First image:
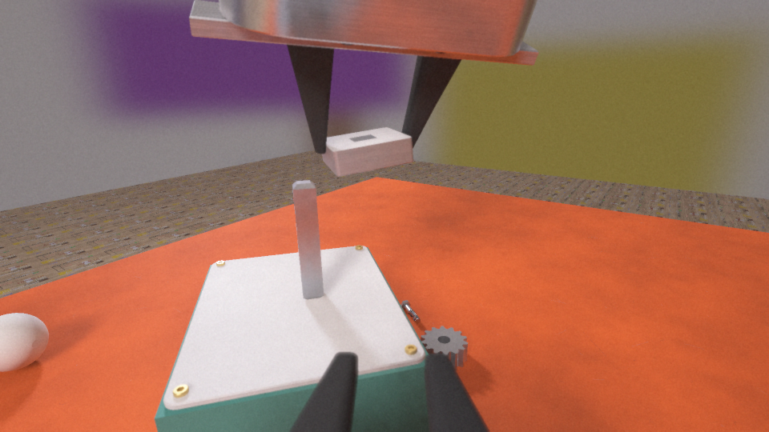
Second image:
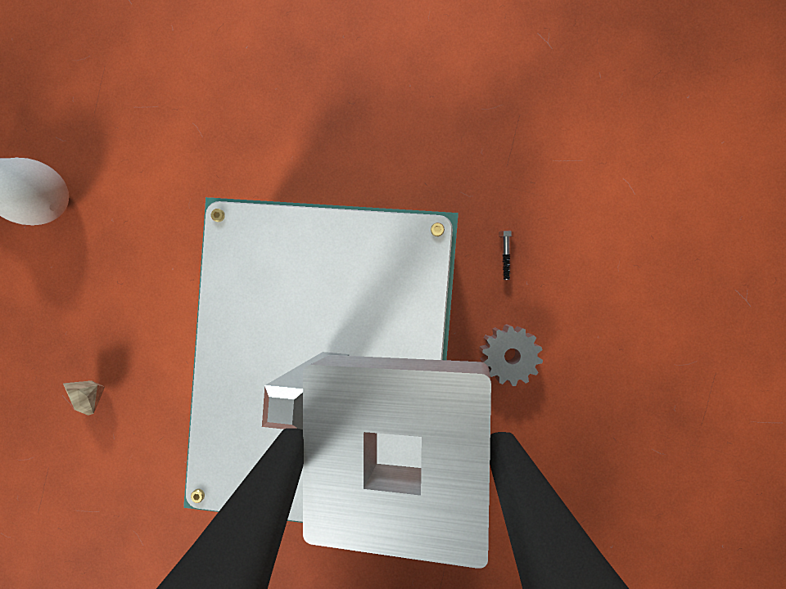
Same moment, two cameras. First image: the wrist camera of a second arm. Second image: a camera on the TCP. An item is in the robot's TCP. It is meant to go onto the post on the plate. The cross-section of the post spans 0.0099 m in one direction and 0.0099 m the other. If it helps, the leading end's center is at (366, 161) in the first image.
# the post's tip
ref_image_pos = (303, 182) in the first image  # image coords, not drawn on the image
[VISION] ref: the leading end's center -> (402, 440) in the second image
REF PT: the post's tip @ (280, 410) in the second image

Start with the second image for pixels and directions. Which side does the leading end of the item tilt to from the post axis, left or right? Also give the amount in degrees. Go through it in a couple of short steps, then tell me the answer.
Leading end at (402, 440)
10 mm back along its center line: (392, 461)
If it were straight, that would be at (398, 460)
The difference has a component of 6.3 px left
At about 5.45 px/mm, that's 6.3 / 5.45 = 1.2 mm
Its tail end leans asin(1.2 / 10) = 7° that way, so its leading end points right
=> right, 7 deg

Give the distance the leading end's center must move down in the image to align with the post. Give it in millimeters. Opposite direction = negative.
-3.3

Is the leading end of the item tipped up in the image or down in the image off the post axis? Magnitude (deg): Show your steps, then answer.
Leading end at (402, 440)
10 mm back along its center line: (392, 461)
If it were straight, that would be at (398, 460)
The difference has a component of 1.6 px down in the image
At about 5.45 px/mm, that's 1.6 / 5.45 = 0.3 mm
Its tail end leans asin(0.3 / 10) = 2° that way, so its leading end points up in the image
=> up, 2 deg

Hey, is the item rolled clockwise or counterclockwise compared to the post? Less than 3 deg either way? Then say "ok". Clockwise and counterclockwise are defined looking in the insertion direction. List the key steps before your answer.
Across its leading end, its midline runs from (323, 433) to (487, 448)
Matched to the post, that would run from (323, 428) to (487, 453)
So it's rolled about 4° counterclockwise
=> counterclockwise

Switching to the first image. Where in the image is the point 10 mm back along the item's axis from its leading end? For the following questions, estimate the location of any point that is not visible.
(363, 139)

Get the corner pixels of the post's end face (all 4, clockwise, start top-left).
(296, 181), (309, 180), (310, 183), (297, 184)

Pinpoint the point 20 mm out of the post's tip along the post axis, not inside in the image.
(299, 137)

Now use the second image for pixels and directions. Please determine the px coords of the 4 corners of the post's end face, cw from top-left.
(269, 396), (294, 399), (292, 424), (267, 422)

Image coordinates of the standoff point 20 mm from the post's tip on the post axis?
(241, 442)

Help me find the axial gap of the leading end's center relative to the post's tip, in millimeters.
7.9 mm

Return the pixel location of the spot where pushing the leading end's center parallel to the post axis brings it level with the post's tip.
(404, 428)

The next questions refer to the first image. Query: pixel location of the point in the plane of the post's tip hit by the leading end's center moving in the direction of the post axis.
(366, 178)
